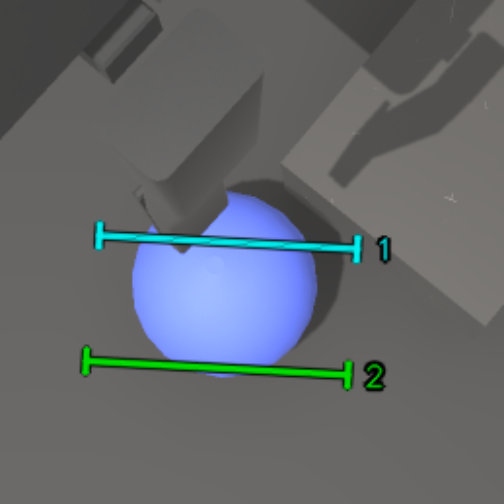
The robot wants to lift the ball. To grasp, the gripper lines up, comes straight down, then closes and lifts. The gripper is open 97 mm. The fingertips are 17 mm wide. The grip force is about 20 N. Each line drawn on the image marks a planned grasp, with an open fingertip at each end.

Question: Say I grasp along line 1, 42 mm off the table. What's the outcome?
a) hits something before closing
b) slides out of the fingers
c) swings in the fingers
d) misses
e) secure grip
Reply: e
